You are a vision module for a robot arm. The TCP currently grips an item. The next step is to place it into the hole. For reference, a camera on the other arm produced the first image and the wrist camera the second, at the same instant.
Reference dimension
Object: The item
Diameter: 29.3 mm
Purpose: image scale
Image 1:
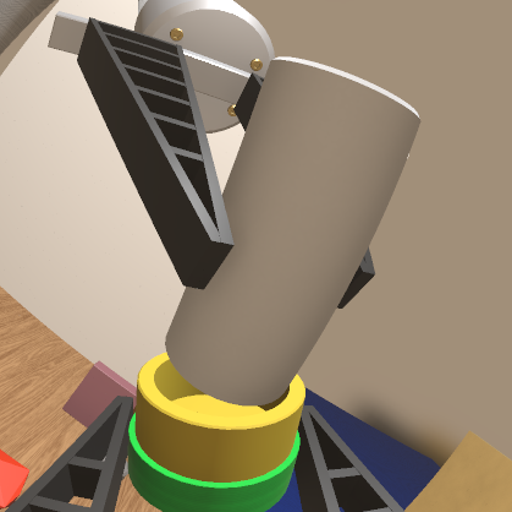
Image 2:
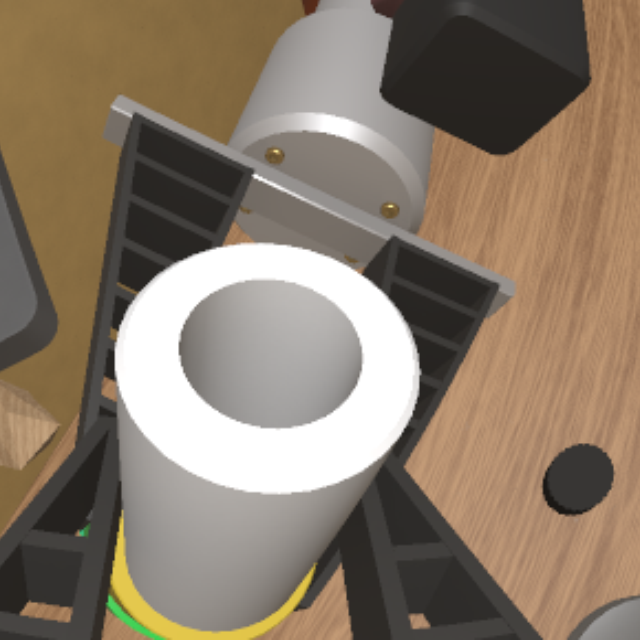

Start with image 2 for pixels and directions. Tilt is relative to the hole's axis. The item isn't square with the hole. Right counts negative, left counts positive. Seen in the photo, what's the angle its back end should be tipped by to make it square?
-9°

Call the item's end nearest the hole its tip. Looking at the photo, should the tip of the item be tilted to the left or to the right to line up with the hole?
To the left.

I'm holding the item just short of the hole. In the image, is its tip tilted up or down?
Down

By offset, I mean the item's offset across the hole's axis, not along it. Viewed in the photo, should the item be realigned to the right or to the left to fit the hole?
Right

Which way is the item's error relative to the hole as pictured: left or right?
Left
